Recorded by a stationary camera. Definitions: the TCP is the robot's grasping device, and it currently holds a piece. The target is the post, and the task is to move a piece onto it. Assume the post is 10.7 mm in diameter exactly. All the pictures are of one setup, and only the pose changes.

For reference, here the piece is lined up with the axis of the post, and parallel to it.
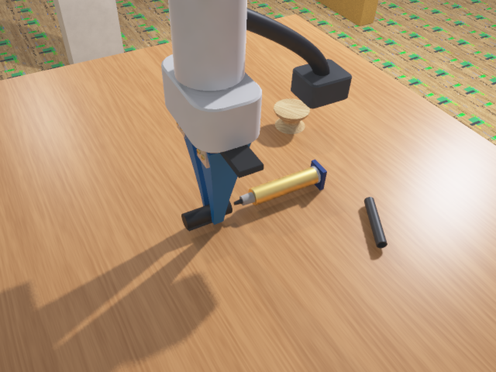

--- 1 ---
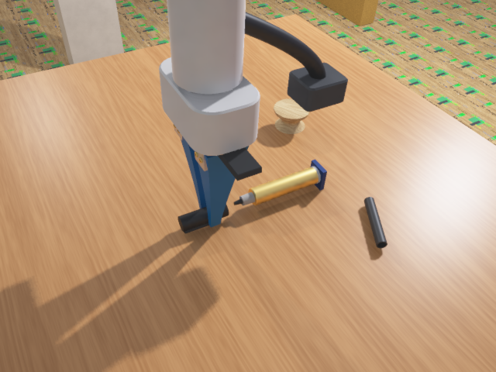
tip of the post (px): x=234, y=203
